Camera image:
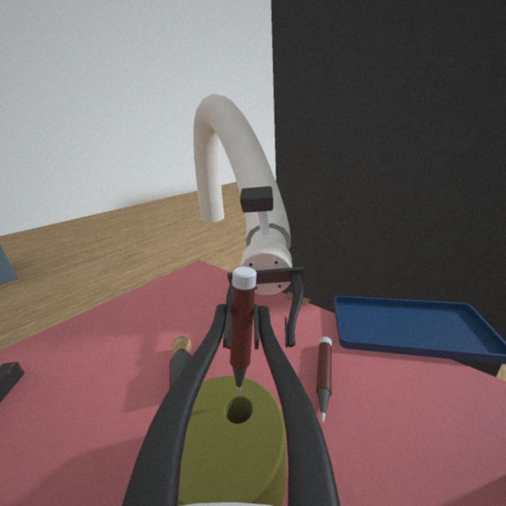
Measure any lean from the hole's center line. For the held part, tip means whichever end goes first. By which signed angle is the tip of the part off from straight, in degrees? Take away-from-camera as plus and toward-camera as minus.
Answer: -3.2°
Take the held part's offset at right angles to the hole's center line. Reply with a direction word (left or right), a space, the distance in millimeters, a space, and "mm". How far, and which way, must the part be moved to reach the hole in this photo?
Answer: left 1.6 mm
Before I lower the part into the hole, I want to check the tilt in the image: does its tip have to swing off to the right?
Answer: Yes
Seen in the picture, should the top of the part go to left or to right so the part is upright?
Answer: left
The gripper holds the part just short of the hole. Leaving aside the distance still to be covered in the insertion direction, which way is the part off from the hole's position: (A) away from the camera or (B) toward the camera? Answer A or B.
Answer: A
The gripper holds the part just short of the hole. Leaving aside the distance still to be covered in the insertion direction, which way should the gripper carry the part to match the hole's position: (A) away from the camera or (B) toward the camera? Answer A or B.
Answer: B
